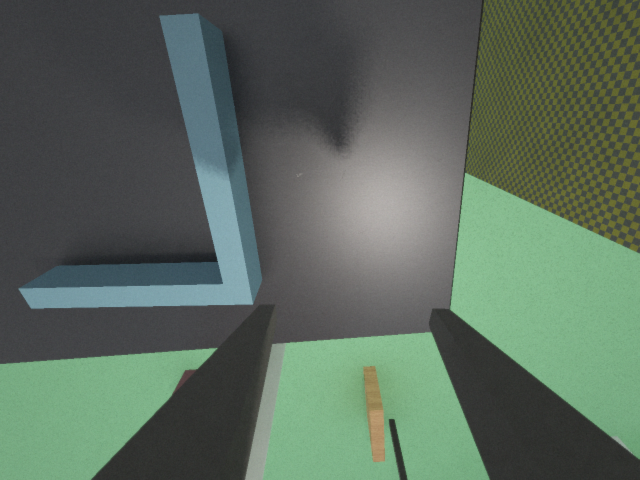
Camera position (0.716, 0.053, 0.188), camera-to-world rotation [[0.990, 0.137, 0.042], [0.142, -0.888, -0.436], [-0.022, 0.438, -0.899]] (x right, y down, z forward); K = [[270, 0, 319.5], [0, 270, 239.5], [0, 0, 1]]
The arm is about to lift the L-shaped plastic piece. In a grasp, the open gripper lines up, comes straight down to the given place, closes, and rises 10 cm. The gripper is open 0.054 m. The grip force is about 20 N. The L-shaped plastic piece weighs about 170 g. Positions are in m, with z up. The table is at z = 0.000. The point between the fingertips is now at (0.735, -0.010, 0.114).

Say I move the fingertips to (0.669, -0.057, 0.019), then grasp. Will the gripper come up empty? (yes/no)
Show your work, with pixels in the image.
Open fingertips: (202, 262) and (275, 264)
Their height above the table: 0.019 m
Way in: clear.
The fingers overlap it by 0.012 m from their tips.
Width at the pads: 0.018 m
Once gripped, the pads press on it head-on.
Weight: about 170 g
Center of mass: (179, 236), 0.046 m horizontally from the middle of where it's gripped
The pads can hold that.
Answer: no

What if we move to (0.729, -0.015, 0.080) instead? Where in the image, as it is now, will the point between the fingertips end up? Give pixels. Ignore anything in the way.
(331, 271)

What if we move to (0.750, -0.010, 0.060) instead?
(370, 248)
